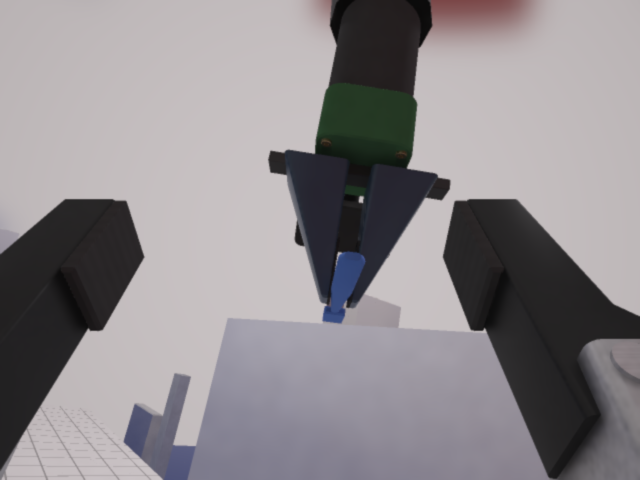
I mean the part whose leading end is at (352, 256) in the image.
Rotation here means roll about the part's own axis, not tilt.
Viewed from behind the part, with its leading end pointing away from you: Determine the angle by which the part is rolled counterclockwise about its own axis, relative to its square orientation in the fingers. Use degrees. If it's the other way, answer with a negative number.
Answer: -2
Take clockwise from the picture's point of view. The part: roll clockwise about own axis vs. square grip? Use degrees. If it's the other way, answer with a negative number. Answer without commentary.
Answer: -2
